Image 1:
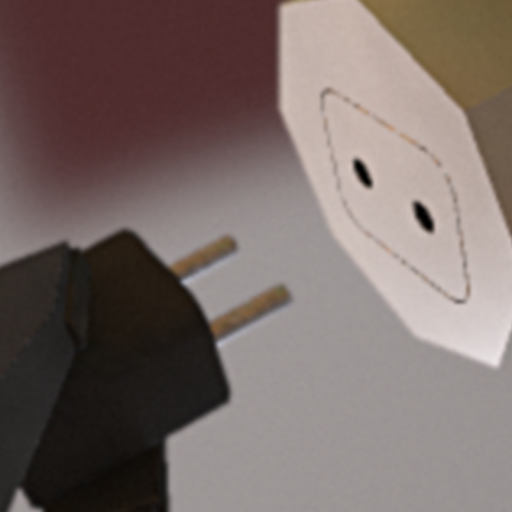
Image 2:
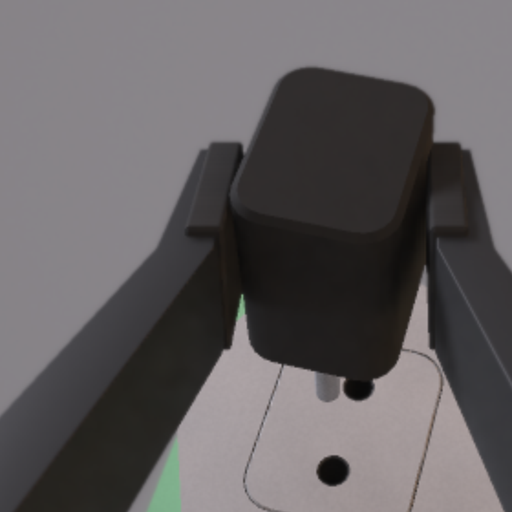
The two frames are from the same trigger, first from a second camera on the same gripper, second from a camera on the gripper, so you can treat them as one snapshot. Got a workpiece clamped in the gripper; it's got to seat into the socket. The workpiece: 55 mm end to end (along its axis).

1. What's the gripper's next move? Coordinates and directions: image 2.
It's lined up and straight, so slide it straight in.

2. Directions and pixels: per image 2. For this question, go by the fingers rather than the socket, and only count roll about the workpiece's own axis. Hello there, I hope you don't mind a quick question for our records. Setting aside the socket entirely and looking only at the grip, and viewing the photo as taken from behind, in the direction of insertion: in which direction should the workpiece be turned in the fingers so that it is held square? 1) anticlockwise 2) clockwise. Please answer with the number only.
1

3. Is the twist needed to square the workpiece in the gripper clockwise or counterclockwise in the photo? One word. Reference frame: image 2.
counterclockwise

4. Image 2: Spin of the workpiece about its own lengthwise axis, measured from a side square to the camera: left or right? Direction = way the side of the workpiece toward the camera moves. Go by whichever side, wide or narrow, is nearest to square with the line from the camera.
Left
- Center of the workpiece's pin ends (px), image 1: (259, 267)
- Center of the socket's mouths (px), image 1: (391, 194)
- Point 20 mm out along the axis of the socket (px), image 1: (298, 246)
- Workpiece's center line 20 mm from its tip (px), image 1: (162, 320)
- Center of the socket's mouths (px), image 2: (346, 427)
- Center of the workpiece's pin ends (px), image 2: (342, 348)
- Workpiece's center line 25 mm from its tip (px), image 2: (339, 266)
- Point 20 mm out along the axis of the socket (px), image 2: (344, 373)
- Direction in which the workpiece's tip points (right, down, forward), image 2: [-0.02, 0.66, 0.75]
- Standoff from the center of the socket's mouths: 28 mm
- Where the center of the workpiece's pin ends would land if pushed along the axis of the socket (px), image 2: (345, 425)
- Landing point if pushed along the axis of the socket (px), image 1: (390, 194)
